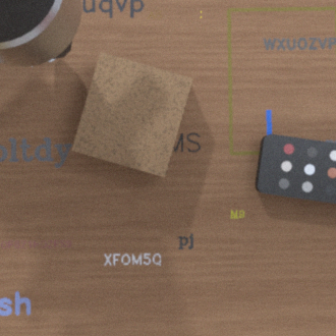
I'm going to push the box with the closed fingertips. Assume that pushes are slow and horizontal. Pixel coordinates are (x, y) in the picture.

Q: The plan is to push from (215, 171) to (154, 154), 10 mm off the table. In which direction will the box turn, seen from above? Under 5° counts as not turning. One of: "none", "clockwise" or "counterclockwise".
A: clockwise
